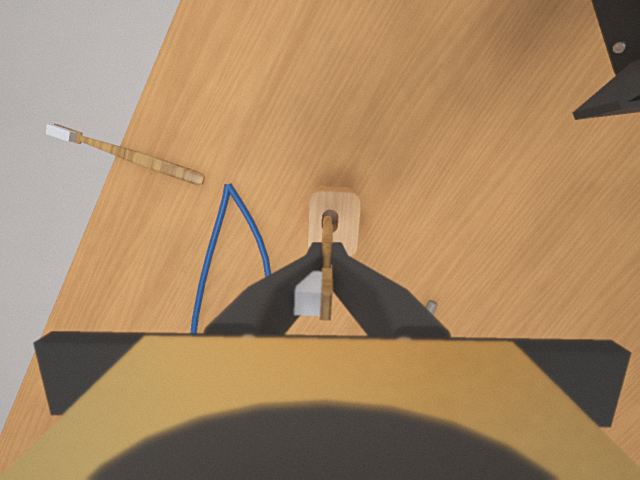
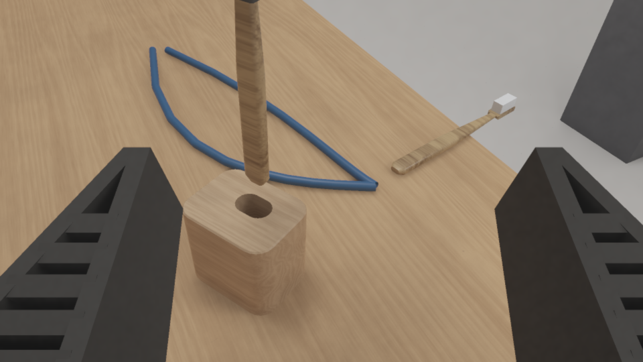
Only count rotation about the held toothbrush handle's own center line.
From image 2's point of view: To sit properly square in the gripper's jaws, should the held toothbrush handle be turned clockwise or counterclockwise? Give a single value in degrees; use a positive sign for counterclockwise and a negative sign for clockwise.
2

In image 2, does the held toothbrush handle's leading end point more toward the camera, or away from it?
Away
